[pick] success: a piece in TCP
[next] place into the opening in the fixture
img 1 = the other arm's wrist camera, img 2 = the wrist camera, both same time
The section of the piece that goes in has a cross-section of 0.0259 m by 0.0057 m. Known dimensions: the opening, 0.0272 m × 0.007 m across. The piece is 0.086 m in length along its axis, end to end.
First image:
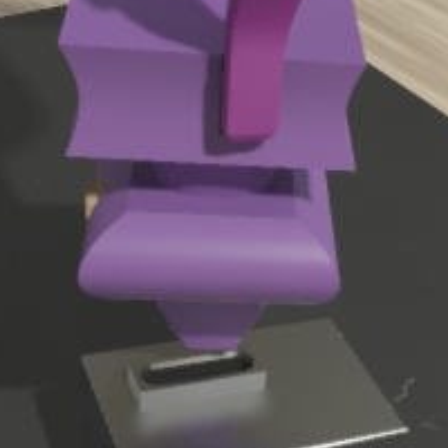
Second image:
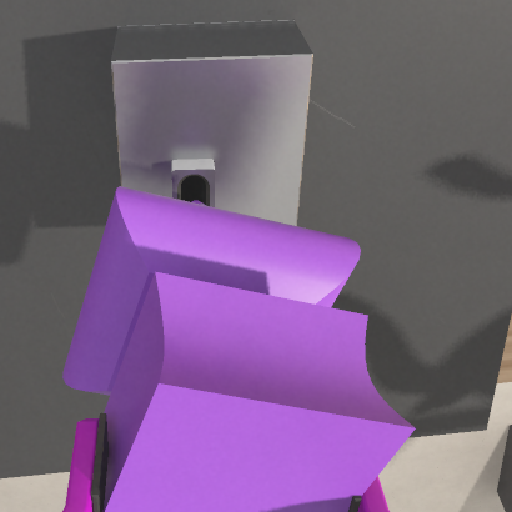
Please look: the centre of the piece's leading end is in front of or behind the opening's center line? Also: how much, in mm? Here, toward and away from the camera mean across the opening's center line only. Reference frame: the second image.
3 mm in front
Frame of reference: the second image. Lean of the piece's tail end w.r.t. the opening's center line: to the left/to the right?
Right
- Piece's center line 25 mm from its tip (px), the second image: [196, 278]
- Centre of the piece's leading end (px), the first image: [210, 345]
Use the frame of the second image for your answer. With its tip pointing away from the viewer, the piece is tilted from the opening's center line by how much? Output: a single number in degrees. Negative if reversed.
-1.5
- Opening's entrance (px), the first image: [198, 367]
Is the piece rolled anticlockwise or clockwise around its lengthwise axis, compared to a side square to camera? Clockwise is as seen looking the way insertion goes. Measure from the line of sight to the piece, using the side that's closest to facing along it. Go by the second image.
Clockwise
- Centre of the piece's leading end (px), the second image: [190, 219]
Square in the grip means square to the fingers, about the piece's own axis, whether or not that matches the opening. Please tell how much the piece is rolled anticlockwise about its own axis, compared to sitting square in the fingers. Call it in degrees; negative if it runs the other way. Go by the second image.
-15.8
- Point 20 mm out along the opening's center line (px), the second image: [196, 261]
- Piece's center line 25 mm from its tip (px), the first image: [211, 262]
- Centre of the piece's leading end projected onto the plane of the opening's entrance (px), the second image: [189, 208]
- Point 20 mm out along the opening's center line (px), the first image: [200, 301]
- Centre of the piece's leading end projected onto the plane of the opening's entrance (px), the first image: [209, 362]
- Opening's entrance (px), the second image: [193, 218]
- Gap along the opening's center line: 5 mm
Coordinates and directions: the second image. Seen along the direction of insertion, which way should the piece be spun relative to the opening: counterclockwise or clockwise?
It should be spun counterclockwise.
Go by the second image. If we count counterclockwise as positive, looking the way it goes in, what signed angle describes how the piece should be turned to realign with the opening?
18.1°
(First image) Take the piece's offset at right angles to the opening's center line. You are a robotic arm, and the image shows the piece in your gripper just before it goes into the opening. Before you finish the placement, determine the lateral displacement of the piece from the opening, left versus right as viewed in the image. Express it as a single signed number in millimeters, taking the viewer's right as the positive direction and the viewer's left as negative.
+3 mm
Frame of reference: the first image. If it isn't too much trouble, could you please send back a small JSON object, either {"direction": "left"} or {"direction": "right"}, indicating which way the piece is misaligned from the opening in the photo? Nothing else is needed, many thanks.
{"direction": "right"}
